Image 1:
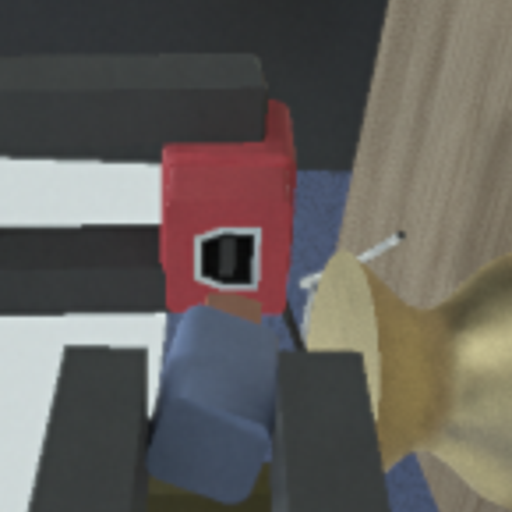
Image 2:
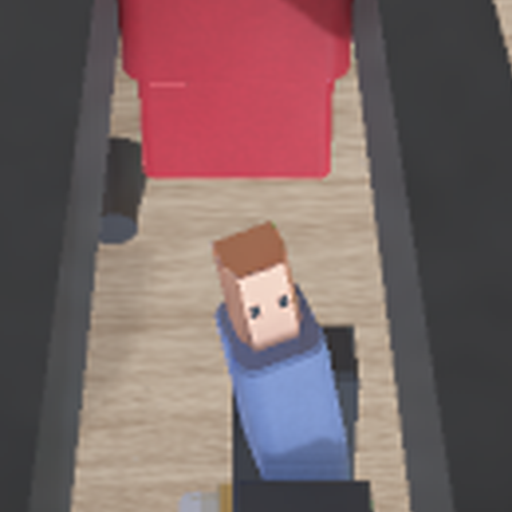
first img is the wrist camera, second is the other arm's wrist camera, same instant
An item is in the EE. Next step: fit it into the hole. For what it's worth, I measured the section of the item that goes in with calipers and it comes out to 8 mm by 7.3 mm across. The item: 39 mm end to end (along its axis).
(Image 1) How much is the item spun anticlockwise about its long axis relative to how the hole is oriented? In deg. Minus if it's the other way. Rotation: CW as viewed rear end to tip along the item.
-18
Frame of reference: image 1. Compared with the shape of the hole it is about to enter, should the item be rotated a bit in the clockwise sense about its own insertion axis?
No
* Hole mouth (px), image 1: [227, 259]
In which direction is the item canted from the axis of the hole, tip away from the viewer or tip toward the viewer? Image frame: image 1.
Away
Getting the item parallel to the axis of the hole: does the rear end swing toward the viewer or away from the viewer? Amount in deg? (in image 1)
10° away
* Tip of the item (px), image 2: [250, 249]
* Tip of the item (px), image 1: [227, 319]
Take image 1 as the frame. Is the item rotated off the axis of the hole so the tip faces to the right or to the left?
Right
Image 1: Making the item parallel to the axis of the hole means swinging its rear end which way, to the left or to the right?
Right
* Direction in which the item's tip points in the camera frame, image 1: [0.10, -0.39, 0.91]
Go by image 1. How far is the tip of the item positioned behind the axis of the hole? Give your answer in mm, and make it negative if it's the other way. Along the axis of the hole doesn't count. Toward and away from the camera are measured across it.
-1.6
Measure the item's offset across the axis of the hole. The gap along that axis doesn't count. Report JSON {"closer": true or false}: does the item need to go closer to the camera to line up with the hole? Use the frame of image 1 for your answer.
{"closer": false}
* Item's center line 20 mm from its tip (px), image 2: [278, 370]
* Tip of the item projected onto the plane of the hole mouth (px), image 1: [227, 249]
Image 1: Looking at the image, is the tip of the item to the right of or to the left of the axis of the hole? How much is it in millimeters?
0.0 mm
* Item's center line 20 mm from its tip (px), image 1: [218, 378]
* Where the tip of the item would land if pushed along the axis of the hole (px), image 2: [250, 116]
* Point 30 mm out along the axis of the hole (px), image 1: [226, 367]
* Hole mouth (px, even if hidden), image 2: [236, 116]
